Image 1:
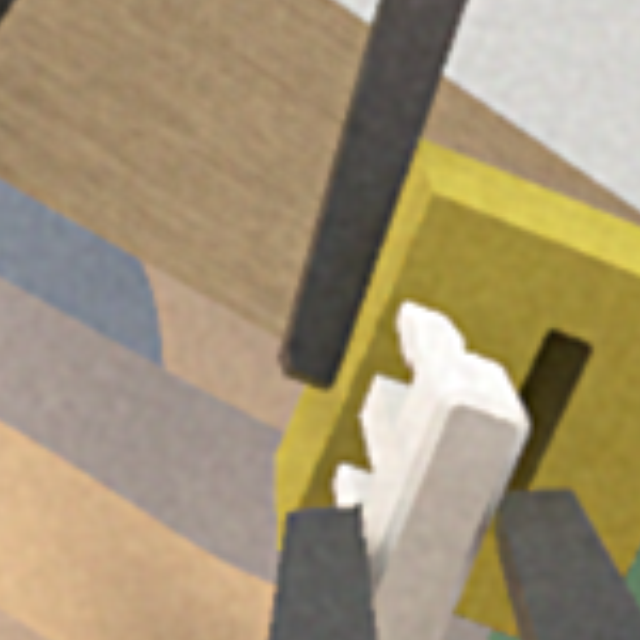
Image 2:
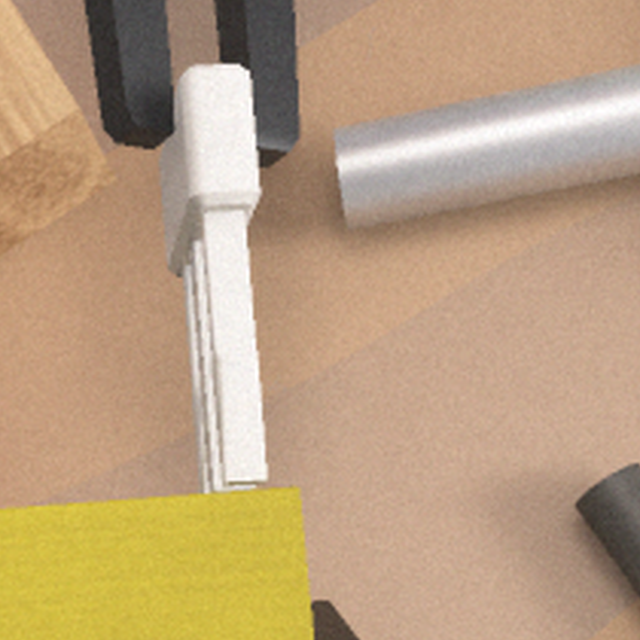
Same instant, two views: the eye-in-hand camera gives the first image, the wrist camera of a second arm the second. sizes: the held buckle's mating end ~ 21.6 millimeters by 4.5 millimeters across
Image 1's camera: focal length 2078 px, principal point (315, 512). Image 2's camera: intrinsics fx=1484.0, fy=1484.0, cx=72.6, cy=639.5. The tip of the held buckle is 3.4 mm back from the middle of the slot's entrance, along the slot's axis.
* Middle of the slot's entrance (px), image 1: (526, 435)
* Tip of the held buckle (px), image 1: (390, 401)
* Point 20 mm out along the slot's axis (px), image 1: (553, 504)
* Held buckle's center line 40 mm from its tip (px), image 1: (427, 534)
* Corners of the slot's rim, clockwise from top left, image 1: (548, 325), (596, 344), (504, 540), (458, 523)
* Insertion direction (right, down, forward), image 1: [-0.03, -0.35, 0.94]
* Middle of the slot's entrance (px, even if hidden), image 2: (101, 535)
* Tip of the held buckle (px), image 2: (232, 496)
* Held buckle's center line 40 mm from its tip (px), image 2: (203, 143)
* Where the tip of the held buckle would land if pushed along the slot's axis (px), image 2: (235, 527)
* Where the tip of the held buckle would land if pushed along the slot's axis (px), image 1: (388, 391)

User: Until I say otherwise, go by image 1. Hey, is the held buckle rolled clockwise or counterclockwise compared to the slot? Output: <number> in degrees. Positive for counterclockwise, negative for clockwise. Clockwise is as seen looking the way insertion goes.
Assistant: 2

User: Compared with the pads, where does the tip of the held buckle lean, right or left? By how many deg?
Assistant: Left, 1°

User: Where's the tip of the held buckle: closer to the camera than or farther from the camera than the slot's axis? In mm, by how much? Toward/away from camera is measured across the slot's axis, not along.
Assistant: Closer, 9 mm

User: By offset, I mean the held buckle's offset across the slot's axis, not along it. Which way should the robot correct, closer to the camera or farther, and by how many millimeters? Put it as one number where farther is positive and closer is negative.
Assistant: +9 mm

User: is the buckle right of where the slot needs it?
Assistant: no

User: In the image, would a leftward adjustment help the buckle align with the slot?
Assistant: No

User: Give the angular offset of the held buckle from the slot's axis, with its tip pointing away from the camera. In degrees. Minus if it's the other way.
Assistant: 2

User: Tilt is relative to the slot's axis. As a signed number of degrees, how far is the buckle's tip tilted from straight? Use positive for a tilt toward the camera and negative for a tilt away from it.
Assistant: -2°

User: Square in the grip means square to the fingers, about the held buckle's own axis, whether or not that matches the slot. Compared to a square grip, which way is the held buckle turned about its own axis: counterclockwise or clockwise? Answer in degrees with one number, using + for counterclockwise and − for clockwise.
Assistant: -25

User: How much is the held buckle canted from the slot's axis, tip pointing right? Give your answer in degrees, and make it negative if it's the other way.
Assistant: -1

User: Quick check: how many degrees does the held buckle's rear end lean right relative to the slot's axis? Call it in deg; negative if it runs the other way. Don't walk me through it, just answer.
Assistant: 1

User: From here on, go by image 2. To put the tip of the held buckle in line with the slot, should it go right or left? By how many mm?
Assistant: Left, 15 mm

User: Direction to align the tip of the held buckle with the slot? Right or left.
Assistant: Left
